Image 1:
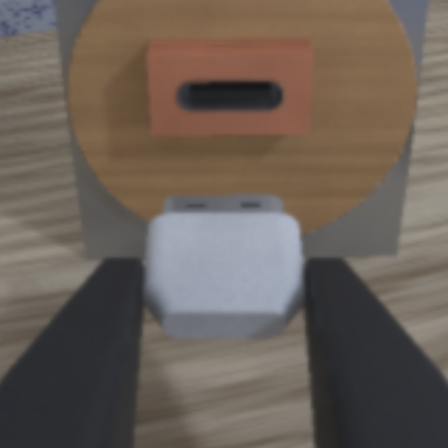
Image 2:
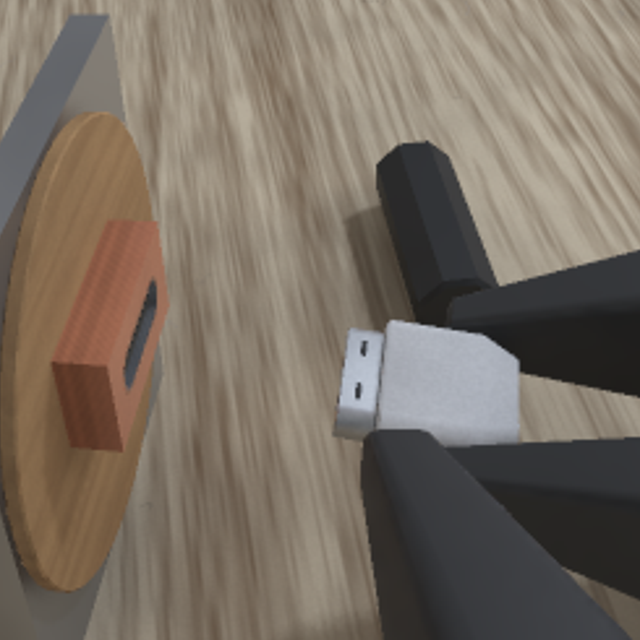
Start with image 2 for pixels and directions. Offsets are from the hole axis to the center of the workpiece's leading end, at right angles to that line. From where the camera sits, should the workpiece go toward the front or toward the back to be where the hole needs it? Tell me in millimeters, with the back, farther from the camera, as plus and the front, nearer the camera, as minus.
-3 mm
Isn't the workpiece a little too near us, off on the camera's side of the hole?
No
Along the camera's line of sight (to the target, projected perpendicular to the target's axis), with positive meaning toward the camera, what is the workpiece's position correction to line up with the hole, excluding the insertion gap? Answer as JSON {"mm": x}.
{"mm": 3}
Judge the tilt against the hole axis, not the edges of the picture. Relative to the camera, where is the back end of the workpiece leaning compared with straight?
Away from the camera
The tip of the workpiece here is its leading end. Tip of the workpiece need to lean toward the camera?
No
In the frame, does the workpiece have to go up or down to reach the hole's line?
It has to go up in the frame.
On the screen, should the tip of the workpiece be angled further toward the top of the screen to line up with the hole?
No
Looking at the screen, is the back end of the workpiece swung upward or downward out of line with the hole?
downward
